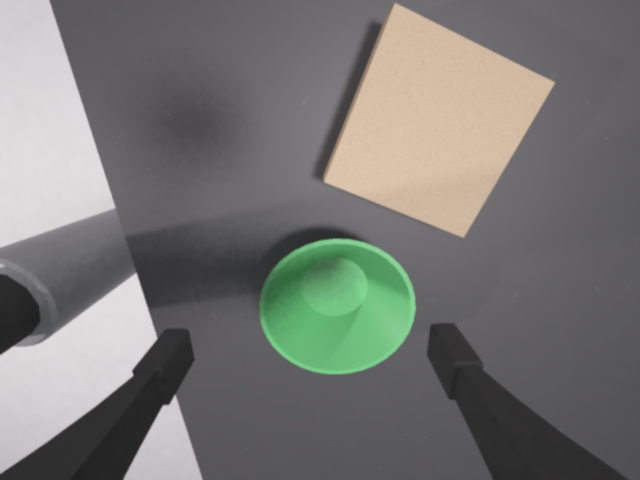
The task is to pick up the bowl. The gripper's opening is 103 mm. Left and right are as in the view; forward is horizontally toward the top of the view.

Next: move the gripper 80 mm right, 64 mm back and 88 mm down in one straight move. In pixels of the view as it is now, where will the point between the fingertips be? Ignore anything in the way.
(415, 334)

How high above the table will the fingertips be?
43 mm

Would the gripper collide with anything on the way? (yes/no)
no

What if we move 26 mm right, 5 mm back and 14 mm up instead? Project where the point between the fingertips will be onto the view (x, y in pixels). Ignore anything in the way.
(374, 376)

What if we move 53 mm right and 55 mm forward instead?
(449, 220)

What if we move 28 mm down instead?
(311, 307)

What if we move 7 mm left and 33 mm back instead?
(295, 401)
